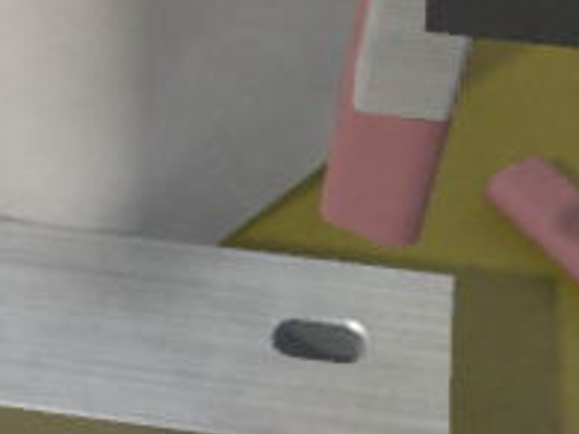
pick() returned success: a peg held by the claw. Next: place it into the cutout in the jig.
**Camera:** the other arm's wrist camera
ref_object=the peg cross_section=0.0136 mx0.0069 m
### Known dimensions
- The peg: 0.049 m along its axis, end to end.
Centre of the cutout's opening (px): (319, 338)
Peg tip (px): (369, 222)
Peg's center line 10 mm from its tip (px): (383, 162)
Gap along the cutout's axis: 28 mm
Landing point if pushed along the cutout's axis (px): (338, 350)
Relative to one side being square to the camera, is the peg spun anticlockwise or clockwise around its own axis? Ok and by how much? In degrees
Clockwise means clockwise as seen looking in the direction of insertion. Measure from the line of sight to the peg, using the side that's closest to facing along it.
Clockwise, 15°
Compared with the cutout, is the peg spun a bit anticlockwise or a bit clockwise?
clockwise
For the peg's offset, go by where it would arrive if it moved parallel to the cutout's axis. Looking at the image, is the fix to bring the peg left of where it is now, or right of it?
The fix is to bring it left.
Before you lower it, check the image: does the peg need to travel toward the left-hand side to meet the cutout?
Yes
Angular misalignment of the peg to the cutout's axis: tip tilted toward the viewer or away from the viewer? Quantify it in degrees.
Toward, 5°
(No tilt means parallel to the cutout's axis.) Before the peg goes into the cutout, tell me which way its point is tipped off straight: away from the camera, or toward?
Toward
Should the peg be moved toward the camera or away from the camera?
away from the camera
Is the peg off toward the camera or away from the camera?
toward the camera
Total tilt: 5°
